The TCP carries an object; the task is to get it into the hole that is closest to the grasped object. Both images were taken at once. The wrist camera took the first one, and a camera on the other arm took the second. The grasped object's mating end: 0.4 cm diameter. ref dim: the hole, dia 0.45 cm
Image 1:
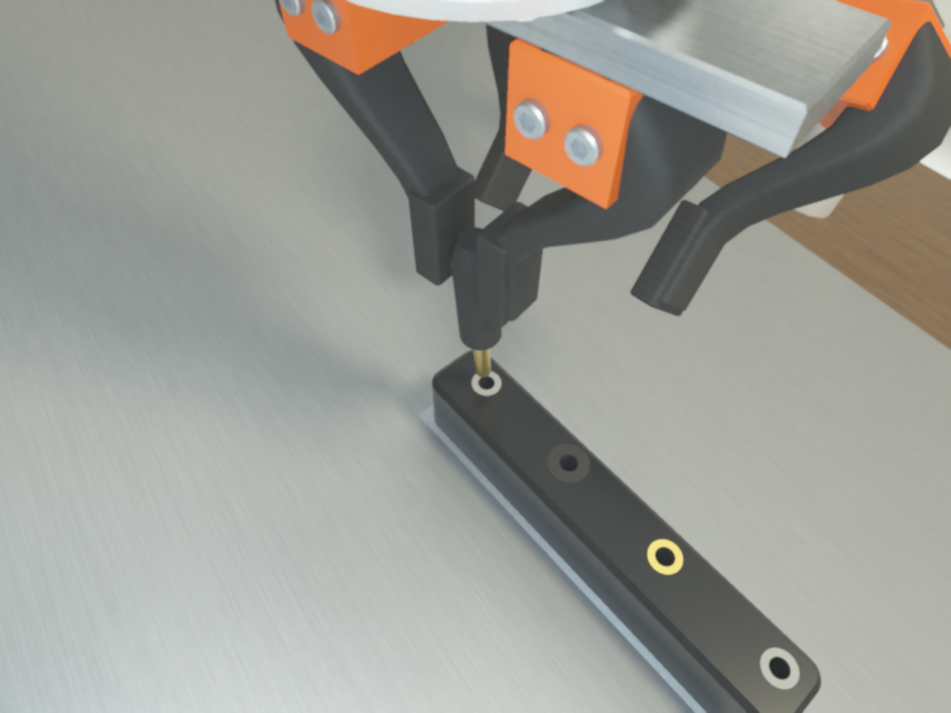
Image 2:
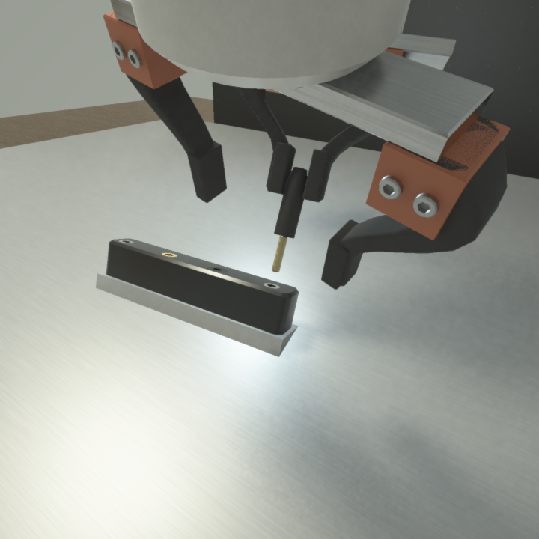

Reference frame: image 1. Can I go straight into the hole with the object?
No. Swing the object's rear end 4 degrees right and 3 degrees away from the camera, pivoting on its tip. Shift the object 0.001 m right and 0.001 m away from the camera. Then guide it straight in.
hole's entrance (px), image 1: (486, 382)
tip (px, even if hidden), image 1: (483, 372)
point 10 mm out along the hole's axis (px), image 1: (487, 361)
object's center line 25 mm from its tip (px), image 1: (479, 315)
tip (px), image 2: (275, 271)
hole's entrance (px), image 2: (271, 285)
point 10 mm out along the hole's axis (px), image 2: (275, 266)
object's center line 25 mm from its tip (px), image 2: (287, 221)
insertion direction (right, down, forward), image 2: [-0.19, 0.96, 0.22]
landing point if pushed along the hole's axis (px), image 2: (272, 285)
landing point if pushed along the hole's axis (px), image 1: (482, 386)

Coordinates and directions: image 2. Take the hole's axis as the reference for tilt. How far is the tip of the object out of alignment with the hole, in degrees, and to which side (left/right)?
2 degrees, left
